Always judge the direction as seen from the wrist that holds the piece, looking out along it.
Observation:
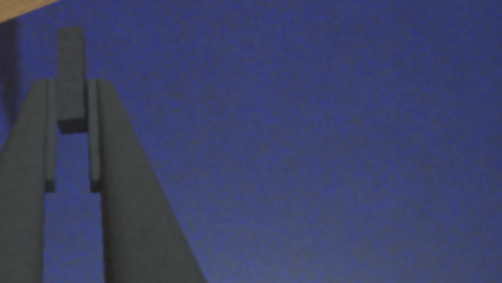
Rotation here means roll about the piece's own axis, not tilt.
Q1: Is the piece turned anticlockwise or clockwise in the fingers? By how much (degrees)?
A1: Anticlockwise, 10°
